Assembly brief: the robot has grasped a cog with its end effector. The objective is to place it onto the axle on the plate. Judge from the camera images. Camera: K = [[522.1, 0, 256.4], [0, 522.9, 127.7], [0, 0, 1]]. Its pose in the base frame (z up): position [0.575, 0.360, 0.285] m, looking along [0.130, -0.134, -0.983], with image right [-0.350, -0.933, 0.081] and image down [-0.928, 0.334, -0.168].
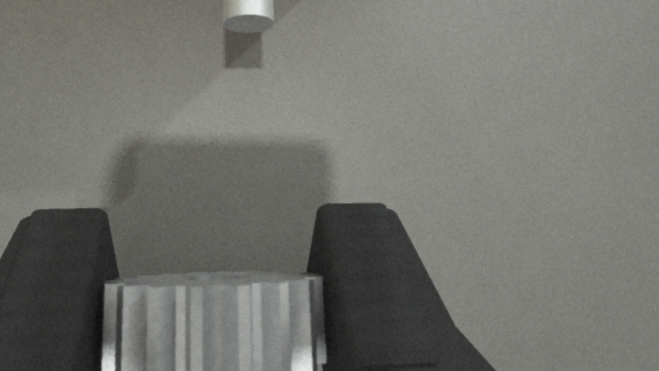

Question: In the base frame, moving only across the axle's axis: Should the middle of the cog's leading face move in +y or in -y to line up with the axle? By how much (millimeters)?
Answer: -y, 4.3 mm
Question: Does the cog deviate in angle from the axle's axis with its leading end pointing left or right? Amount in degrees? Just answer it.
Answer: 0°
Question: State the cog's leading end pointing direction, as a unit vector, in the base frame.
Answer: [0.94, -0.33, -0.04]
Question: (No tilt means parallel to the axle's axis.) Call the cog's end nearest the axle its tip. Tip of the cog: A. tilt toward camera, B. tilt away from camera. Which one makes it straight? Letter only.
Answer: A
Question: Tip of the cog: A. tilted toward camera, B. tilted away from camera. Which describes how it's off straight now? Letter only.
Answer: B
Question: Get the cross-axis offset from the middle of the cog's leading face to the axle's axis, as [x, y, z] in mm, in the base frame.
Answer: [-1.5, -4.3, 0.5]
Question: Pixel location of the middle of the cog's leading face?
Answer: x=214, y=277
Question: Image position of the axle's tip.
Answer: x=248, y=23
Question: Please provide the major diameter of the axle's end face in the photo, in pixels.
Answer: 50 px
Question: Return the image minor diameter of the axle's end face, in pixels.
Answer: 18 px
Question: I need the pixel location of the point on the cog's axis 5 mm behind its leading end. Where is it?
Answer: x=214, y=322
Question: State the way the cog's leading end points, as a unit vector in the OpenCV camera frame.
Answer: [-0.02, -0.98, 0.21]
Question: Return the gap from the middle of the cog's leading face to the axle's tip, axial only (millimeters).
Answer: 31.2 mm
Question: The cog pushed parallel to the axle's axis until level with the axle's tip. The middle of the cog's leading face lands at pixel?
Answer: x=212, y=25
